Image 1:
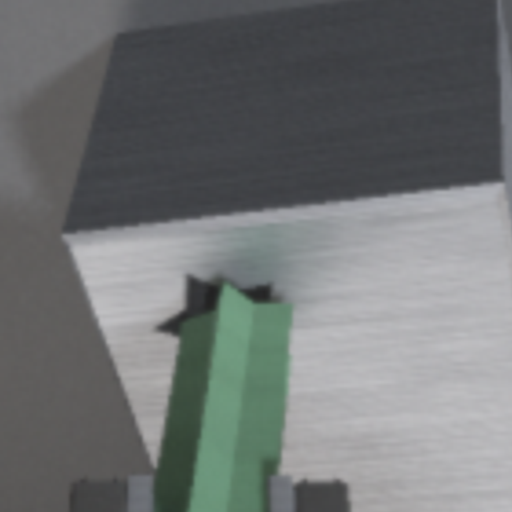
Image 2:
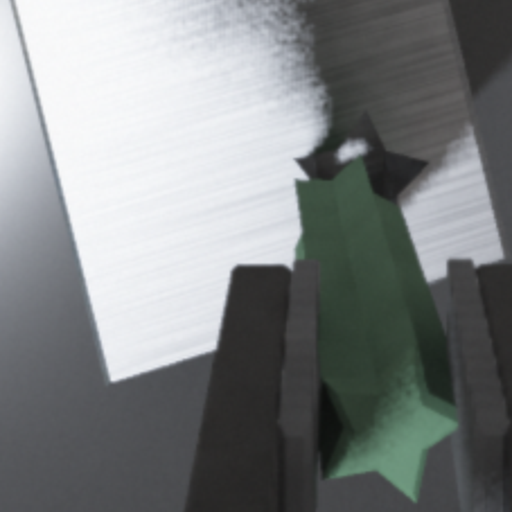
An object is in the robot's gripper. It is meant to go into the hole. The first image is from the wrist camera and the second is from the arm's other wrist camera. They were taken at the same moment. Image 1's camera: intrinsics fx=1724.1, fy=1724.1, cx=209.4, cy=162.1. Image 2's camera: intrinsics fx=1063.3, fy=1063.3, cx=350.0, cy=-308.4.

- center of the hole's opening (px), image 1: [223, 322]
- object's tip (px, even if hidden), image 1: [243, 322]
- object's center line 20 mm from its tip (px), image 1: [220, 490]
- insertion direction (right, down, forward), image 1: [0.11, -0.62, 0.78]
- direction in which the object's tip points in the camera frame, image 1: [0.11, -0.62, 0.78]
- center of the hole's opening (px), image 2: [360, 183]
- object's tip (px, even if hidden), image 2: [341, 208]
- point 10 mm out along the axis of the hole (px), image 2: [375, 235]
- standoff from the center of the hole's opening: 1.5 mm
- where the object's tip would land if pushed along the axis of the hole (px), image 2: [339, 201]
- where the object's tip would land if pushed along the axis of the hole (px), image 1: [245, 311]
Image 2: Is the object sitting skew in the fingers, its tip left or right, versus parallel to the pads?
left
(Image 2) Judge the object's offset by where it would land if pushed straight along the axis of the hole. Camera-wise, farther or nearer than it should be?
Farther
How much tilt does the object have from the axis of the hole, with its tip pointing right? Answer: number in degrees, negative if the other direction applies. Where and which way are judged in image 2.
0.0
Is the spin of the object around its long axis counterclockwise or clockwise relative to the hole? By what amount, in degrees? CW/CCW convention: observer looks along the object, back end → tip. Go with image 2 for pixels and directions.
clockwise, 13.8°
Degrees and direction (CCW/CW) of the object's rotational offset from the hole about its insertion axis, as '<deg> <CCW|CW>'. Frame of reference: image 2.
13.8 CW
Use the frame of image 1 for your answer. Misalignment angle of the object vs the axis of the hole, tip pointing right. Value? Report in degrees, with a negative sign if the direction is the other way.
0.0
